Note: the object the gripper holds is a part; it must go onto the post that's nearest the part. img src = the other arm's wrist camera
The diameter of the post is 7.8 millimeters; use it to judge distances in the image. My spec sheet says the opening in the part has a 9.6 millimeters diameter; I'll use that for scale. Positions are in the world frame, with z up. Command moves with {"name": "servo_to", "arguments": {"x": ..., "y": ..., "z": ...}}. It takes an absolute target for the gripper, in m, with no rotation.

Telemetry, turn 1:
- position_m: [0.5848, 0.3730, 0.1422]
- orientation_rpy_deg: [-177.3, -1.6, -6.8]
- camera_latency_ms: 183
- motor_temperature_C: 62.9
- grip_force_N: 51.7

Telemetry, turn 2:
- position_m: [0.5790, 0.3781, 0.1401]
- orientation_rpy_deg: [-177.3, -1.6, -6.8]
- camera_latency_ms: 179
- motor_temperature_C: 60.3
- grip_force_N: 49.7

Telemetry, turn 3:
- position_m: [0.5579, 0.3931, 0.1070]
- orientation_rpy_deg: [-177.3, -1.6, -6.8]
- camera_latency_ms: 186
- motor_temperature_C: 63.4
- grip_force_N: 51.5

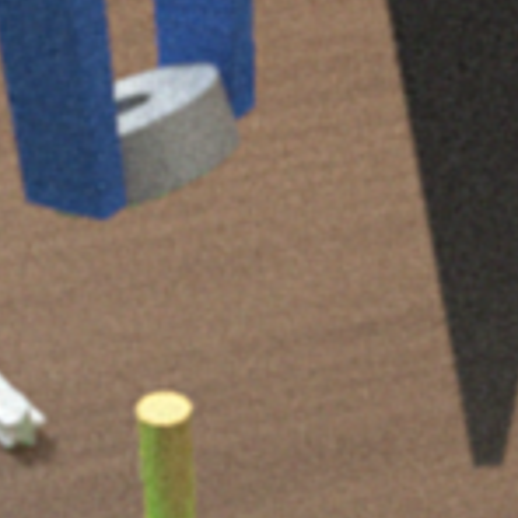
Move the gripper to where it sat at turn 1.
{"name": "servo_to", "arguments": {"x": 0.5848, "y": 0.3730, "z": 0.1422}}
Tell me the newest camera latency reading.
186 ms
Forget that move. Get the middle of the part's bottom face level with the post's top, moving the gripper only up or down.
{"name": "servo_to", "arguments": {"x": 0.5579, "y": 0.3931, "z": 0.0699}}
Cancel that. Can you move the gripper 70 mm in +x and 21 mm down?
{"name": "servo_to", "arguments": {"x": 0.6279, "y": 0.3931, "z": 0.0860}}
